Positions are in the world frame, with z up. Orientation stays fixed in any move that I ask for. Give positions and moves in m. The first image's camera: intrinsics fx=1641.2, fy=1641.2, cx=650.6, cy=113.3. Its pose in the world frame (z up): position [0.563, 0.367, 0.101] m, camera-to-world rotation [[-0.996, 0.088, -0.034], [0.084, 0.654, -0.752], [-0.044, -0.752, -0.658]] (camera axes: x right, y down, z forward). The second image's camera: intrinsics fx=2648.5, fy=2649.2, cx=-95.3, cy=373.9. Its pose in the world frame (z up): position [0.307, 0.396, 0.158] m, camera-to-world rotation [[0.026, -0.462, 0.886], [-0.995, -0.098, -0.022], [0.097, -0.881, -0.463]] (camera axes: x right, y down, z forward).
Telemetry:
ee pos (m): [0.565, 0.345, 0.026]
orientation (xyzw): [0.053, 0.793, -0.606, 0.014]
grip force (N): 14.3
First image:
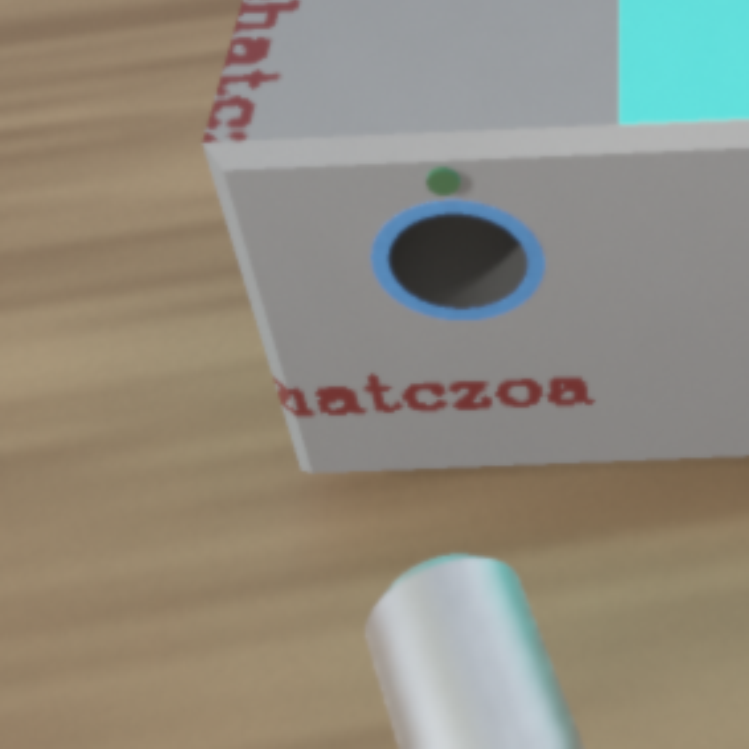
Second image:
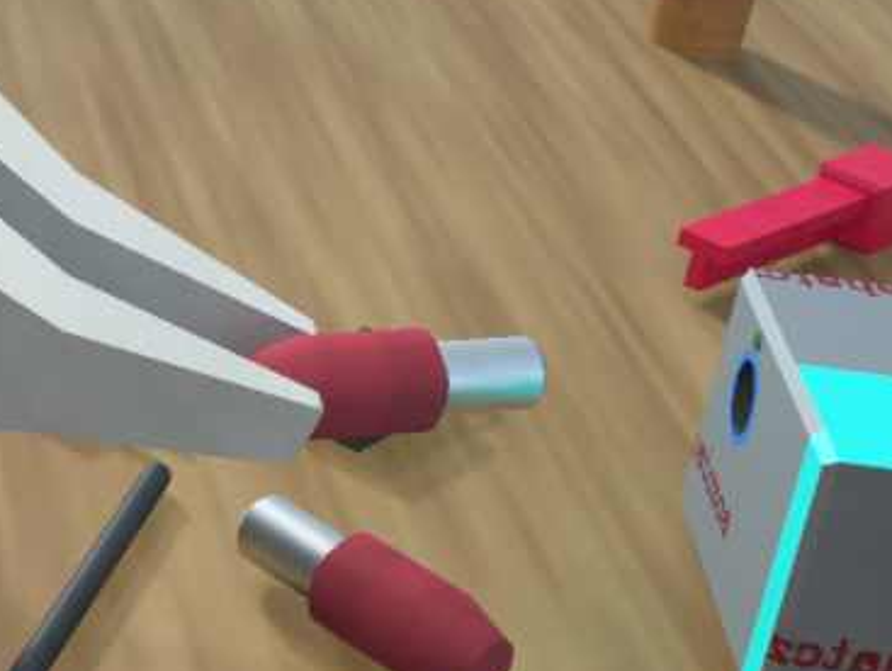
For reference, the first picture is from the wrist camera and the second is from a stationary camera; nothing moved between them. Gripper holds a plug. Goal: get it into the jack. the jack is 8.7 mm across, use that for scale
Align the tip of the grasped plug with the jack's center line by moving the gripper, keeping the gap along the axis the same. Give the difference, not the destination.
[0.001, 0.000, 0.000]
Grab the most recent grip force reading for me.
14.3 N
